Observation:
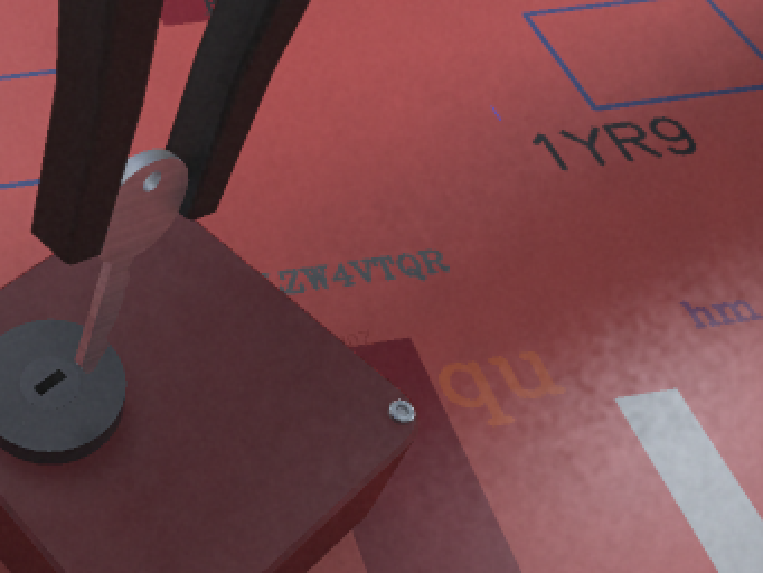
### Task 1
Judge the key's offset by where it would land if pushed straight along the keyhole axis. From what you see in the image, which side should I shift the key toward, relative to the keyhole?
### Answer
The left
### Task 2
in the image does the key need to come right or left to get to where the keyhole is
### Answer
left
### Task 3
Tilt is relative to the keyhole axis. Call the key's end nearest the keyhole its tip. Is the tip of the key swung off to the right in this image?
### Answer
No.
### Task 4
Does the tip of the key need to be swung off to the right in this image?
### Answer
Yes.
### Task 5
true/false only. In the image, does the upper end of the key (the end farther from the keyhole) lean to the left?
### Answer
false
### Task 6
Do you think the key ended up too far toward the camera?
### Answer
Yes
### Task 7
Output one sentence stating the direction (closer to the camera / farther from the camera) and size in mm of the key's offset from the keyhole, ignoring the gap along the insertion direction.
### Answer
The key is 5.2 mm closer to the camera.
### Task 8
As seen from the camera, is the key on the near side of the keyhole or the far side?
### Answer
near
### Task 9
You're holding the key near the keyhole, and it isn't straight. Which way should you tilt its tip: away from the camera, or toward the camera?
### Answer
away
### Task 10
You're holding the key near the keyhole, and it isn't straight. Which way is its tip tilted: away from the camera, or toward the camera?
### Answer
toward
